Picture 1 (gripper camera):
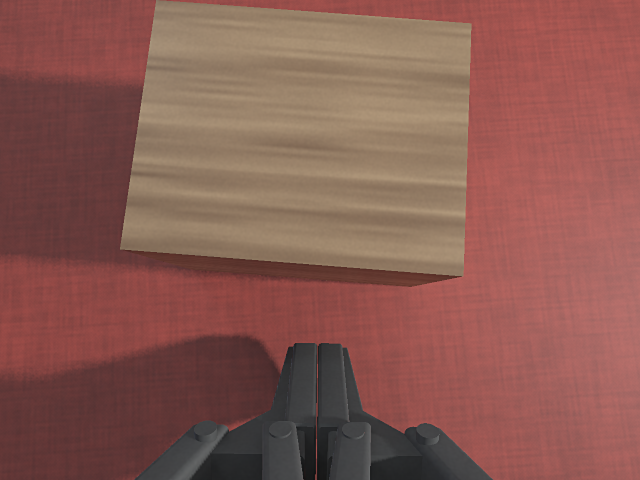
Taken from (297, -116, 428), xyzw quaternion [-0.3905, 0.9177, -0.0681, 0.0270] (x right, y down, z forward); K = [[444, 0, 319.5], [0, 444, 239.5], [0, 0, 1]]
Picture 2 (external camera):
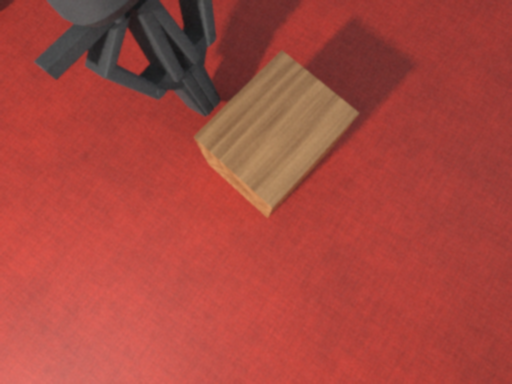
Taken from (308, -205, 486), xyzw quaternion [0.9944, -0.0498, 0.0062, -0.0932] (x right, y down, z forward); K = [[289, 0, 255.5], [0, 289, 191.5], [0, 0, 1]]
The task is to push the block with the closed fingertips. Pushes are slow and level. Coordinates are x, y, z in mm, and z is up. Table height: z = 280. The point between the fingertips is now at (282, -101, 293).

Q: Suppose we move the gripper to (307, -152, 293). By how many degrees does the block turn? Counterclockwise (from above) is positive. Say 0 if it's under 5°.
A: 36

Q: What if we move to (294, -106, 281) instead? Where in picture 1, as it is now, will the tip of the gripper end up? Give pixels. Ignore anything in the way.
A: (303, 333)

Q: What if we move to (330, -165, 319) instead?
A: (368, 84)
